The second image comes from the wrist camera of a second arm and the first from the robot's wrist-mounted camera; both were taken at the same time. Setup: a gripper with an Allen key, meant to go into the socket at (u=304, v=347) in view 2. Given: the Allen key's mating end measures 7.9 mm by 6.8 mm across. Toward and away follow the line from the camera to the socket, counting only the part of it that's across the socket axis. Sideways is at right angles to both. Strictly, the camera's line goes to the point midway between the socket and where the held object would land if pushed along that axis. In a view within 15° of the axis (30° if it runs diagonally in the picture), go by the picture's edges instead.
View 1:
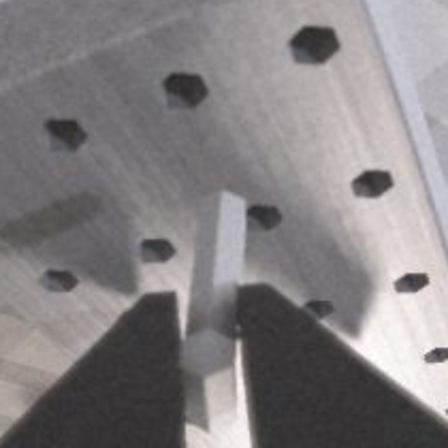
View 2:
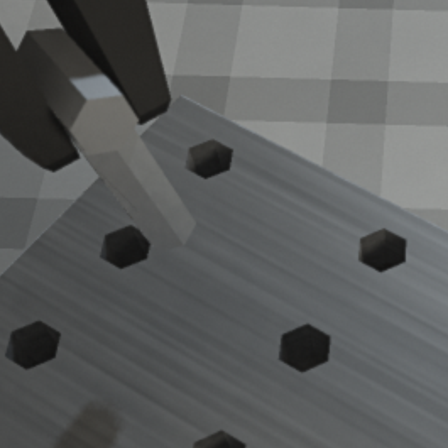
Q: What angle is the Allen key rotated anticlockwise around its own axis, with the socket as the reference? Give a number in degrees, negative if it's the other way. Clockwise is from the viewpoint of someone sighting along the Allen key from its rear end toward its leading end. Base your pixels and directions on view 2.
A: -19

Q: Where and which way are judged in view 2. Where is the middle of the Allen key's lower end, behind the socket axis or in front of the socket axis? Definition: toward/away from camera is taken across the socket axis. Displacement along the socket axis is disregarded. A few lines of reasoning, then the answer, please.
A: View 2: leading end at (171, 231), socket at (304, 347)
View 1: leading end at (223, 206), socket at (260, 218)
Let g be the gap along the axis, d the offset away from view 2's camera, and s the offset to the right in view 2
s ≈ -12.8 mm
In view 2 it looks 20.7 mm out along the axis: 0.51 g + 0.85 d + 0.08 s = 20.7
In view 1 it looks -2.7 mm out along the axis: 0.78 g - 0.58 d + 0.23 s = -2.7
Solving: g = 13.4 mm, d = 17.5 mm
Final answer: behind

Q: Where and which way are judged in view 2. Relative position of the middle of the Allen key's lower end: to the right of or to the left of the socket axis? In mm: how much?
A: 12.8 mm left

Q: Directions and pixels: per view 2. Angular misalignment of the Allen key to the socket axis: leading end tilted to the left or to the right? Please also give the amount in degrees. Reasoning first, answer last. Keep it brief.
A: Leading end at (171, 231)
30 mm back along its center line: (62, 77)
If it were straight, that would be at (103, 70)
The difference has a component of 42.0 px to the left
At about 9.0 px/mm, that's 42.0 / 9.0 = 4.7 mm
Its rear end leans asin(4.7 / 30) = 9° that way, so its leading end points to the right
Final answer: 9° right
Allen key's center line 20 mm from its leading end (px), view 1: (214, 308)
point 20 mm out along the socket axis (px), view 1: (272, 310)
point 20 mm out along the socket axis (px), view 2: (285, 272)
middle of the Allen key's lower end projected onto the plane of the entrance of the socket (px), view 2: (193, 283)
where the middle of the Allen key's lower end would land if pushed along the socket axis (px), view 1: (217, 144)

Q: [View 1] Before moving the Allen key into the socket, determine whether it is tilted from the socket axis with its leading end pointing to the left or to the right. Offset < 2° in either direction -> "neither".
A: right
